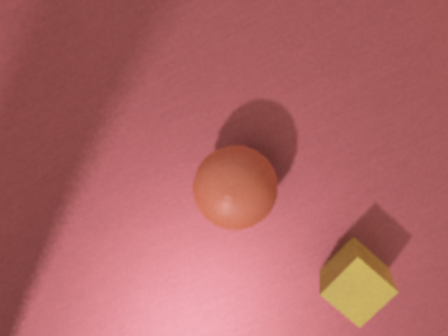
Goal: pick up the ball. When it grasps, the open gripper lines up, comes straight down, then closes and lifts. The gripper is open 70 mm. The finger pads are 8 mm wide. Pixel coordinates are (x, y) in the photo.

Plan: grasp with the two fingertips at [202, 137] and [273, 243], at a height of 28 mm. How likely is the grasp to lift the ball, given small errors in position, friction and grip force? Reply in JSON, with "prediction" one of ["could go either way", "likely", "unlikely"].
{"prediction": "likely"}
